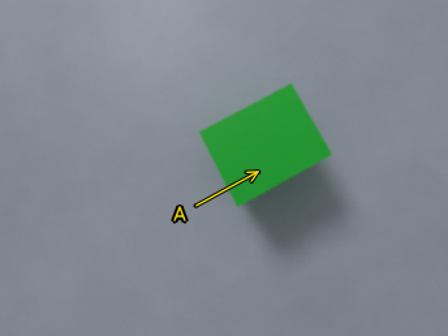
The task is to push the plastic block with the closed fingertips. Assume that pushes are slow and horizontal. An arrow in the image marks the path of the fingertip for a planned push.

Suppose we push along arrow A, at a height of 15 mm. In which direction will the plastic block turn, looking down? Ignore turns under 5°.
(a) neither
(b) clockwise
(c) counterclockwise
c
